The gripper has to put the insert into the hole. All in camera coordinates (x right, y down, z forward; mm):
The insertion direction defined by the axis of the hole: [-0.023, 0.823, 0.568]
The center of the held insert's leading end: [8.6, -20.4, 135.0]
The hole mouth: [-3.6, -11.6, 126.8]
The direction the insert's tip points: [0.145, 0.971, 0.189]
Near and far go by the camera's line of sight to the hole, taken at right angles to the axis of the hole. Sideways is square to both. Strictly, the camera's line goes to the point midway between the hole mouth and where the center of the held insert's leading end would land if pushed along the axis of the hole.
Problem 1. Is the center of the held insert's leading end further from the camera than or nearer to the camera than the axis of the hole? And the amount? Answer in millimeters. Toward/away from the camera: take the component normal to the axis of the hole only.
12.2 mm further
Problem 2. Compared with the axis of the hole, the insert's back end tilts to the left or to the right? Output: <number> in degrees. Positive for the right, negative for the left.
-10.3
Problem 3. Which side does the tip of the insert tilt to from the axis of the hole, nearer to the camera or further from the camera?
Nearer
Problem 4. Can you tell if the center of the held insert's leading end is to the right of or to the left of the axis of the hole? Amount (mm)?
11.8 mm right
